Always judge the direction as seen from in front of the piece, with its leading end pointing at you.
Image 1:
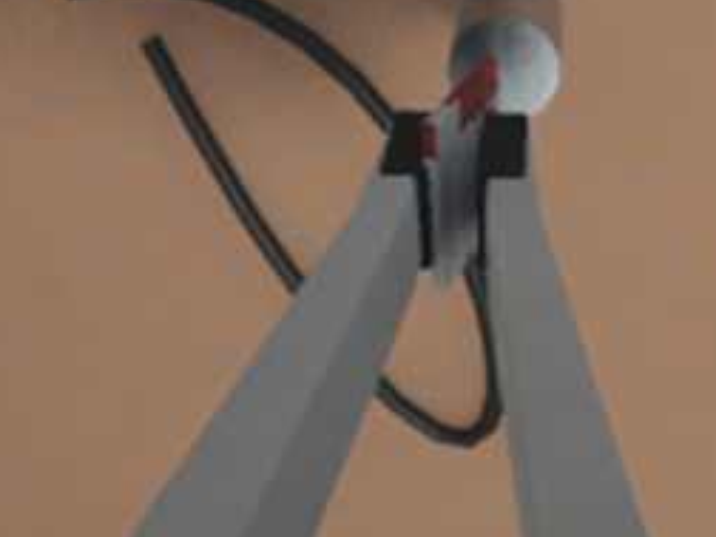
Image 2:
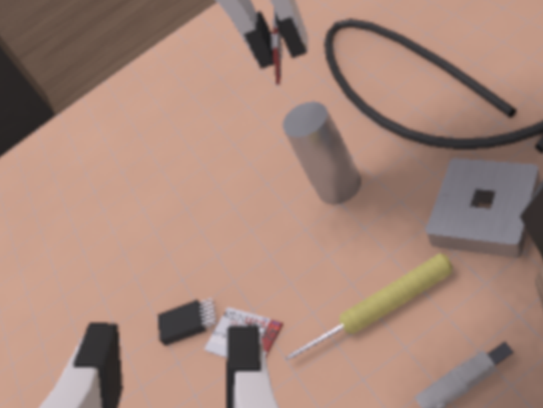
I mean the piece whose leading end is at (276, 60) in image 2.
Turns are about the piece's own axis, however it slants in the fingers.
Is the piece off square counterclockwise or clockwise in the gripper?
clockwise
